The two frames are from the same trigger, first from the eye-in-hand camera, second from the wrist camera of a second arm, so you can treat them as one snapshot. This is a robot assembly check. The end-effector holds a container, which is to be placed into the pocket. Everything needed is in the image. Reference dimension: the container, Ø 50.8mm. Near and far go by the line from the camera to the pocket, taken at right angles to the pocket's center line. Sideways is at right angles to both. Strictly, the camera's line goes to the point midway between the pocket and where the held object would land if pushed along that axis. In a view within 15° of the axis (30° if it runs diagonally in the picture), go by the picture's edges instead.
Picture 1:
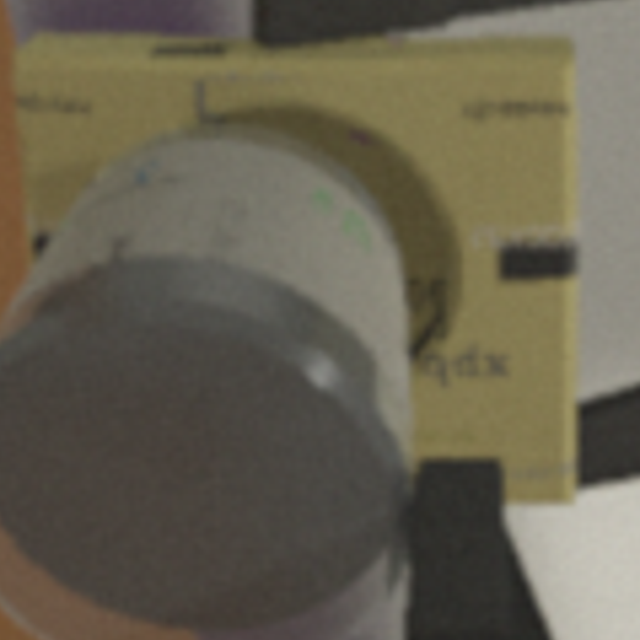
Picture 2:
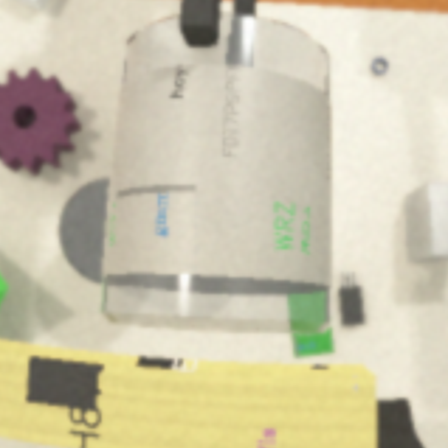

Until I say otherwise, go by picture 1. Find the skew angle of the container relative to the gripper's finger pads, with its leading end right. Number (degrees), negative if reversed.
-4
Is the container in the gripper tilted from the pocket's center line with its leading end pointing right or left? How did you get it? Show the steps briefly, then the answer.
Leading end at (230, 281)
50 mm back along its center line: (188, 443)
If it were straight, that would be at (158, 440)
The difference has a component of 28.4 px right
At about 8.81 px/mm, that's 28.4 / 8.81 = 3.2 mm
Its back end leans asin(3.2 / 50) = 4° that way, so its leading end points left
Answer: Left
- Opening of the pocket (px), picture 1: (280, 270)
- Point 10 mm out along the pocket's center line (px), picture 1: (271, 295)
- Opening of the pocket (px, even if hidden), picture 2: (201, 368)
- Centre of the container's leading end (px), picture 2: (216, 330)
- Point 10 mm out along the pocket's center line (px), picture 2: (203, 323)
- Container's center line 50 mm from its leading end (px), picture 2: (224, 118)
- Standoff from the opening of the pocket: 9.1 mm
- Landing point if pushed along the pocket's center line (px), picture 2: (214, 370)
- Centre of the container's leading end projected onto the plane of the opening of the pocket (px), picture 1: (240, 258)
